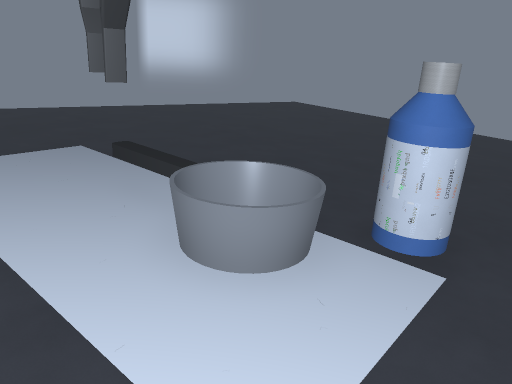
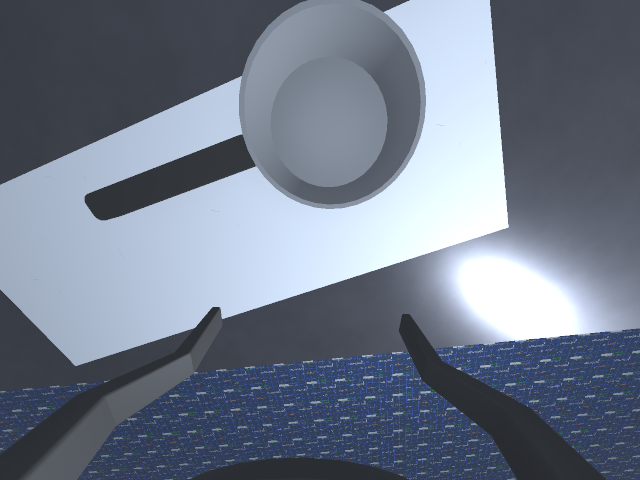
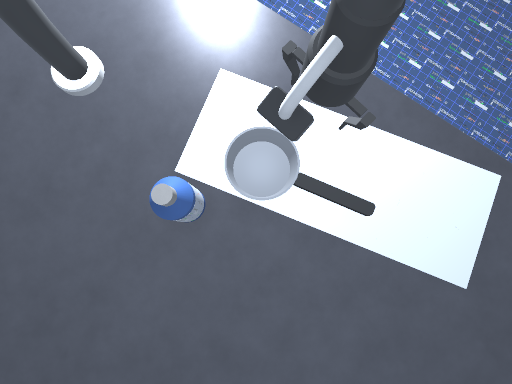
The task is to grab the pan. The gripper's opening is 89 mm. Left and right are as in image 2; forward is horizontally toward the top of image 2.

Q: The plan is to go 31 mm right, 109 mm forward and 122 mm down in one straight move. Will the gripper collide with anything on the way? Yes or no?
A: Yes
